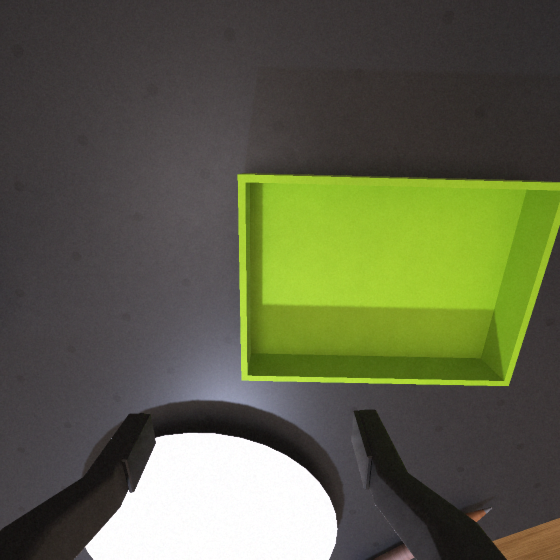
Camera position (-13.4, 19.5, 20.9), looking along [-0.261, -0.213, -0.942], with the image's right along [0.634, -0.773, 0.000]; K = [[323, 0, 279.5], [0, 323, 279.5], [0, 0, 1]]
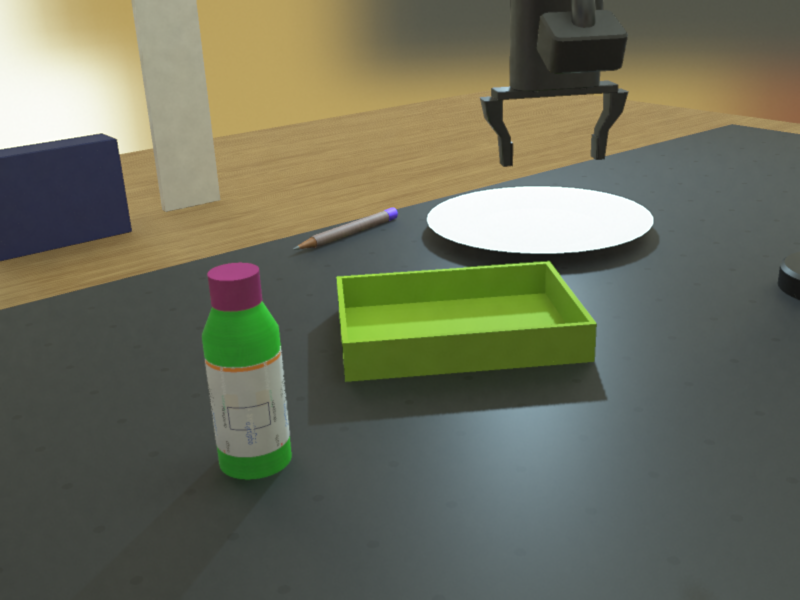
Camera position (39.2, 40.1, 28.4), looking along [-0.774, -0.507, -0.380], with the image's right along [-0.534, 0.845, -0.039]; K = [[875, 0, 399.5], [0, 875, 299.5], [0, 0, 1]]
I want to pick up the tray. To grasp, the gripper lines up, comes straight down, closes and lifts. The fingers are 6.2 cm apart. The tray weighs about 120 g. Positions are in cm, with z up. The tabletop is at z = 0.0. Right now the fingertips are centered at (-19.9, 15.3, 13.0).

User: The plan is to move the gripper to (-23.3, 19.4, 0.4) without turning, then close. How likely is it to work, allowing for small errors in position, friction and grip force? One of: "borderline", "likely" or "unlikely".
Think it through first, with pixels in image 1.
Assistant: Open fingertips: (142, 285) and (233, 283)
Their height above the table: 0.4 cm
Way in: a finger hits the tray at (240, 305).
Answer: unlikely

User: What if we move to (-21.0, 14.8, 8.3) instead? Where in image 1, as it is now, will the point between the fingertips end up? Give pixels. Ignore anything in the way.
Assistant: (253, 368)

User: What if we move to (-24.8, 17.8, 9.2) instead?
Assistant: (147, 399)
